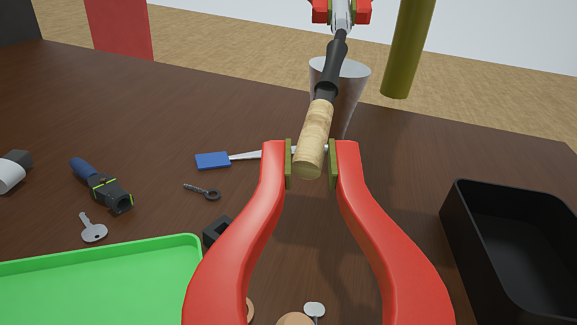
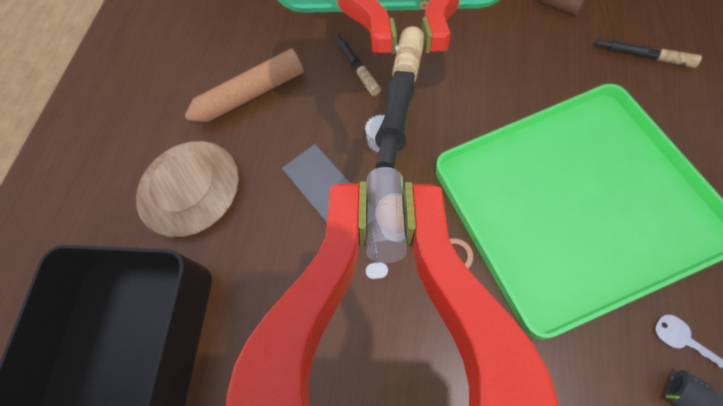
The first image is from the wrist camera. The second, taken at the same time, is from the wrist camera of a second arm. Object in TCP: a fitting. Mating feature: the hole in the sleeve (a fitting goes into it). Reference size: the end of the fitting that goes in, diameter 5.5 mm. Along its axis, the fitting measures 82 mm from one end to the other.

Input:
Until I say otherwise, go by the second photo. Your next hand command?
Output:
Tilt the fitting's rear end 9 degrees left and 2 degrees toward the camera, pivoting on its leading end. Then slide it straight in.
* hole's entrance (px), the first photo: (341, 28)
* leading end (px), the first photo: (341, 33)
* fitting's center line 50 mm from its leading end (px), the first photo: (322, 104)
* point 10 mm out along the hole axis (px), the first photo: (341, 39)
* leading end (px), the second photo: (384, 167)
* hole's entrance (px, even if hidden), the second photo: (384, 178)
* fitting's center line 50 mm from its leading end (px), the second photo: (403, 78)
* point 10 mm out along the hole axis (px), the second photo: (384, 155)
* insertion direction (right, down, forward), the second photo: [-0.02, 0.76, -0.65]
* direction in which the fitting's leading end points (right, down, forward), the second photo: [-0.18, 0.73, -0.66]
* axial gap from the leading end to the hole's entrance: 4.6 mm
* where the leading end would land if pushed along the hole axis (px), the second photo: (384, 179)
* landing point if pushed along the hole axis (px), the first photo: (341, 28)

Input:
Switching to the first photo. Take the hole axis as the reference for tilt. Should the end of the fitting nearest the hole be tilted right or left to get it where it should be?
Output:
left

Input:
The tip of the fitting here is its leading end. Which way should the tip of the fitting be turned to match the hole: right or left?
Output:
Left
